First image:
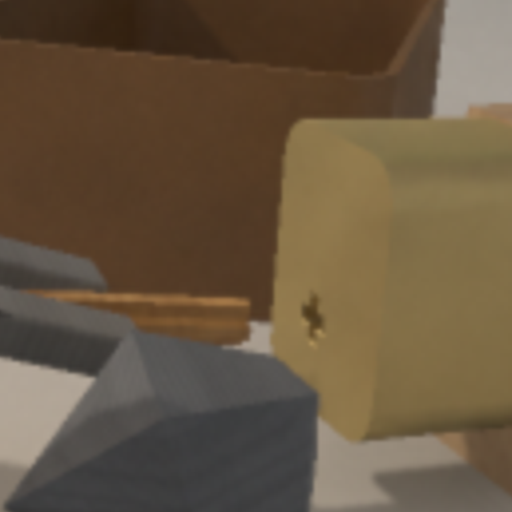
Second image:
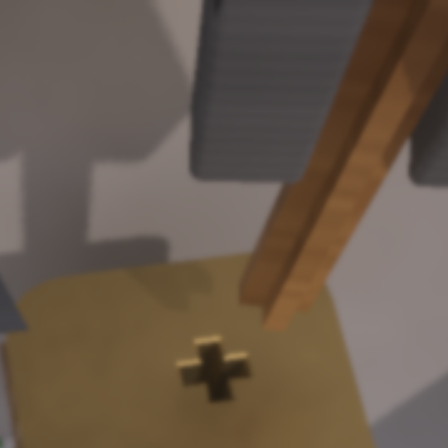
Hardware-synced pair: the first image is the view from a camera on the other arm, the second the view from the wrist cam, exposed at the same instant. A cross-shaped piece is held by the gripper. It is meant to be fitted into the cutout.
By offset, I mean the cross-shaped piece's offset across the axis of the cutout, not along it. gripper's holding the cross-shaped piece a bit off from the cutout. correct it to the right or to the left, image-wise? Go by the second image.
to the left
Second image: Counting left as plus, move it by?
4 mm
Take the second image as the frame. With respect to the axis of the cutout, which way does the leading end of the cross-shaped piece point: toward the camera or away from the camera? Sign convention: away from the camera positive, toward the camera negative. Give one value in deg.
1.4
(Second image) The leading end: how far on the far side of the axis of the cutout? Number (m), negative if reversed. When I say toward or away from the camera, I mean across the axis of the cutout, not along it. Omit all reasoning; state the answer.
0.004
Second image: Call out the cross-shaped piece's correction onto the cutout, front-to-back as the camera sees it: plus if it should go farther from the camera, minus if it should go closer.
-4 mm
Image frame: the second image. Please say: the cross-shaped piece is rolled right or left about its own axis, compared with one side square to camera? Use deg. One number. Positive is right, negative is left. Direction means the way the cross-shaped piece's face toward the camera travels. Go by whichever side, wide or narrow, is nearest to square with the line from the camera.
23.3
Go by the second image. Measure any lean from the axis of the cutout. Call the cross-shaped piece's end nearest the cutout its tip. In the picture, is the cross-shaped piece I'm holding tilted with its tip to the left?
Yes
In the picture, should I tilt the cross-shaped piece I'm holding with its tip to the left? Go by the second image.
No
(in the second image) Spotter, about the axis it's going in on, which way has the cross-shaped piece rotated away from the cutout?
Clockwise
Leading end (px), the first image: (244, 322)
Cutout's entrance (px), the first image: (312, 318)
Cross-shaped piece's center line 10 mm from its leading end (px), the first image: (182, 320)
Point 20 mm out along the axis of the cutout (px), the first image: (191, 326)
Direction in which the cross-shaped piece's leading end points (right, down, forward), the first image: [0.94, 0.02, 0.35]
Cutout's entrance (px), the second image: (215, 369)
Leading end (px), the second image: (273, 298)
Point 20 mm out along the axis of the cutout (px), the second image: (243, 248)
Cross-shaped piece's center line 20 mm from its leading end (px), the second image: (343, 160)
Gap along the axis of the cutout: 0.009 m
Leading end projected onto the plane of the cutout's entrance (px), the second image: (257, 349)
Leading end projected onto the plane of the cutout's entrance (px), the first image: (297, 319)
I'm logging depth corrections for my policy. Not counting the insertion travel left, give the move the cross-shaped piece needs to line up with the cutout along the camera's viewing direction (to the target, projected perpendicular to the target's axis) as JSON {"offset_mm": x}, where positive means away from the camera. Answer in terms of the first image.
{"offset_mm": -5}
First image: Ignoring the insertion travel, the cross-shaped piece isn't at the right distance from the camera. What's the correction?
Bring it closer to the camera.
